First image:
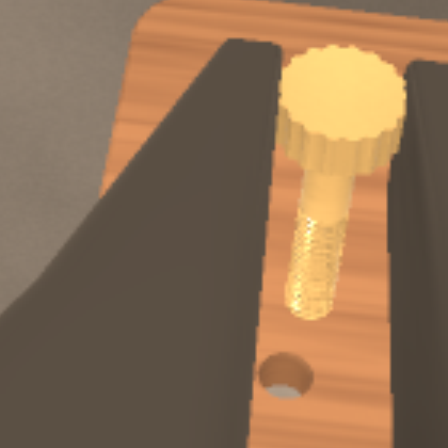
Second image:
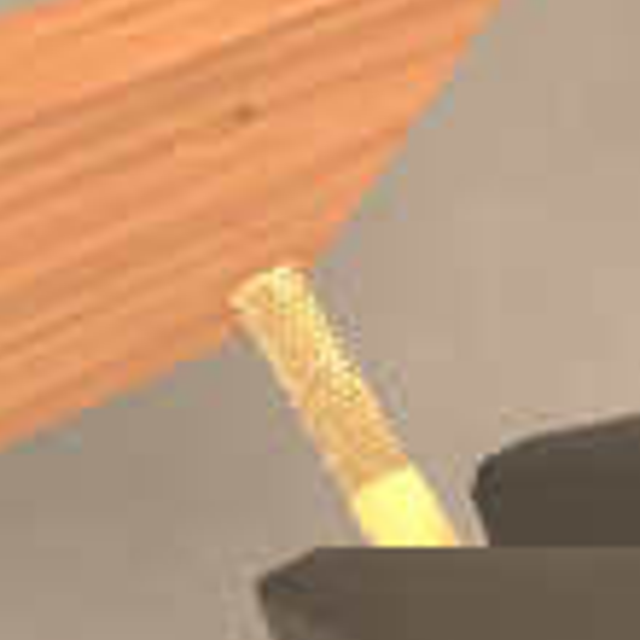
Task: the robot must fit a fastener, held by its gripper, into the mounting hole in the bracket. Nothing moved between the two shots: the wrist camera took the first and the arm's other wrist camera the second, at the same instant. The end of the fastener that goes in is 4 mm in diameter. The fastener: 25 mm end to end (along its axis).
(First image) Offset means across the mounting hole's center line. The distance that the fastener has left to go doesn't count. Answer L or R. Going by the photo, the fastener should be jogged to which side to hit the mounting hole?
L

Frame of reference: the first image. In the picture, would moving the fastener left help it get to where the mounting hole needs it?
Yes

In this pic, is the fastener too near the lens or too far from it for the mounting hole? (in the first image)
Too far

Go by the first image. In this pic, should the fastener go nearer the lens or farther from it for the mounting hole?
Nearer

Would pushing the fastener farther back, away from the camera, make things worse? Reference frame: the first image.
Yes
